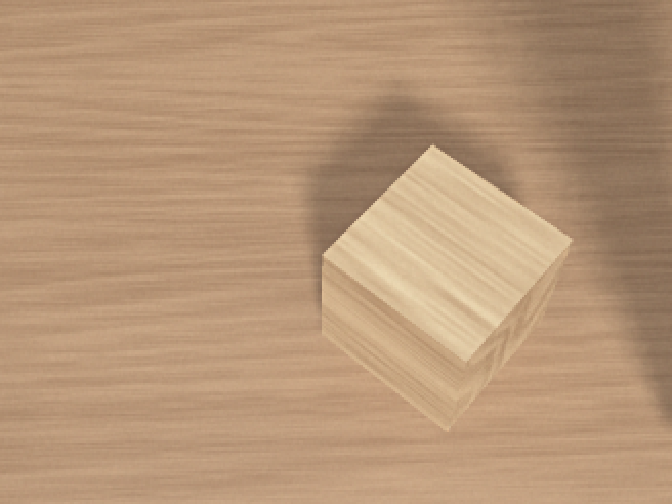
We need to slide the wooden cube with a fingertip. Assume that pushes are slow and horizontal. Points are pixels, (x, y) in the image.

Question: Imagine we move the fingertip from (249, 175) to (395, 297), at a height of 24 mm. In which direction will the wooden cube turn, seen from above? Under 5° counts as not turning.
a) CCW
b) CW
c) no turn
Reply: a
